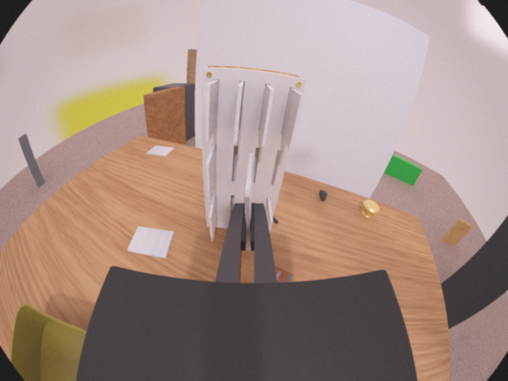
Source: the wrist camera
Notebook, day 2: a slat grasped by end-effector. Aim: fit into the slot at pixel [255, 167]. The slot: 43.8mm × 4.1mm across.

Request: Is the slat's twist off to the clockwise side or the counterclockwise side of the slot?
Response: counterclockwise

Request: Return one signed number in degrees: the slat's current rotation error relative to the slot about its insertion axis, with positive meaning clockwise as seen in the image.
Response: -7

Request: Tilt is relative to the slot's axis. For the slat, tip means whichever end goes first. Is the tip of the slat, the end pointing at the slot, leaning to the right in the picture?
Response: Yes

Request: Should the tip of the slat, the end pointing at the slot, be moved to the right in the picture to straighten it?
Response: No

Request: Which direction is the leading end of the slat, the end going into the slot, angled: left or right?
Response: right

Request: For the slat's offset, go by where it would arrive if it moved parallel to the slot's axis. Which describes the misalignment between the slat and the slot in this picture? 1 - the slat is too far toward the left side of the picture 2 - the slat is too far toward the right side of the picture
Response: 1

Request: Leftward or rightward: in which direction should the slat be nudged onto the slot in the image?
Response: Rightward

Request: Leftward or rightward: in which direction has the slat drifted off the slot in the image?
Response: Leftward

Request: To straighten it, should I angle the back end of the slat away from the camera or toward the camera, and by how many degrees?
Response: Away from the camera, 5 degrees

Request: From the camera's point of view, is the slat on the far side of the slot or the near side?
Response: The near side

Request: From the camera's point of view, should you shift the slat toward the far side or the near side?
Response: The far side

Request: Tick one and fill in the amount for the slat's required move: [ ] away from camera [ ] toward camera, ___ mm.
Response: Away from camera, 12 mm
